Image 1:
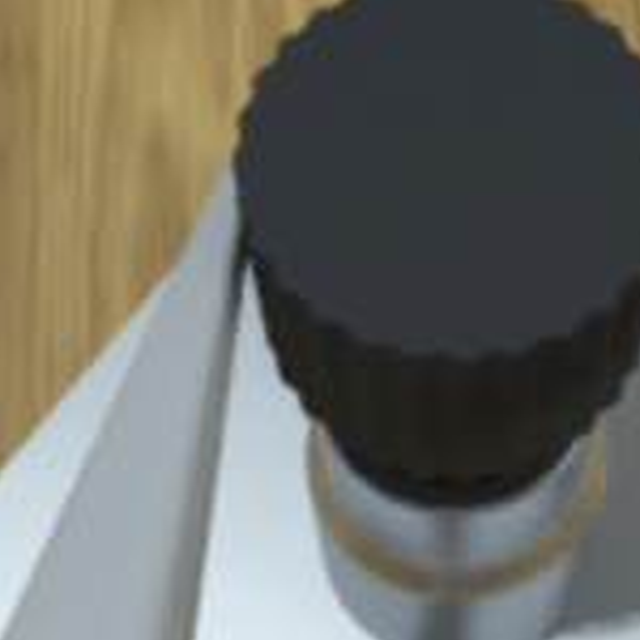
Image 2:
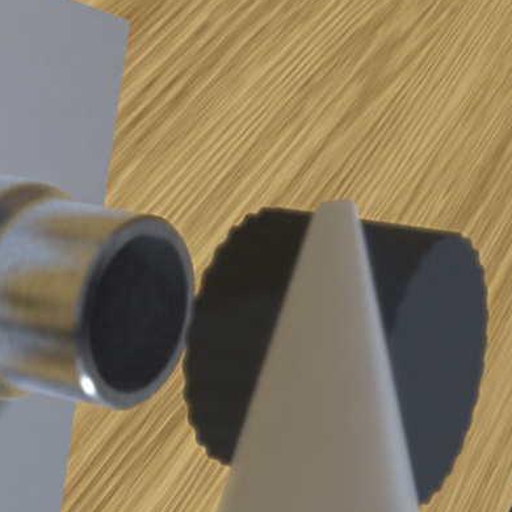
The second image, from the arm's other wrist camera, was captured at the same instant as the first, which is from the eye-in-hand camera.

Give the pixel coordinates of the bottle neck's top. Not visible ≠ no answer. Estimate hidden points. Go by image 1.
[456, 375]
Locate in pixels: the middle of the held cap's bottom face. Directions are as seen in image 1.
[456, 294]
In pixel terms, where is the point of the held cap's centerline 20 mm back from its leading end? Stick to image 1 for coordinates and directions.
[456, 177]
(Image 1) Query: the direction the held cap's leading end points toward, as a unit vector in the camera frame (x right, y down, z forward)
[0.00, 0.53, 0.85]
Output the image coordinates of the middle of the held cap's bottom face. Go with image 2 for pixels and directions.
[257, 336]
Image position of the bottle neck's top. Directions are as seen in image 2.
[141, 313]
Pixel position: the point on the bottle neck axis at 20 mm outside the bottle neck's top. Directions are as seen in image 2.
[275, 339]
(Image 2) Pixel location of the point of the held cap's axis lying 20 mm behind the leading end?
[406, 365]
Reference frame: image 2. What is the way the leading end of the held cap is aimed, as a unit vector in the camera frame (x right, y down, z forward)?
[-0.89, -0.14, 0.43]
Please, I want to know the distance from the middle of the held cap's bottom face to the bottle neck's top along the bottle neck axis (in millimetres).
17 mm
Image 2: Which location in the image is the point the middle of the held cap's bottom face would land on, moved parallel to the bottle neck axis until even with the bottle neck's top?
[141, 313]
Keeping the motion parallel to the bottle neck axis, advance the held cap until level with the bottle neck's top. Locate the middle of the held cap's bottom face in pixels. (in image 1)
[456, 375]
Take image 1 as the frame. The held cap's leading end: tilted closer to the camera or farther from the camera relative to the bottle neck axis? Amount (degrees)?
0°
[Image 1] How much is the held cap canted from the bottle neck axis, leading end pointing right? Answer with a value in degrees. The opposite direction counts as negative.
0
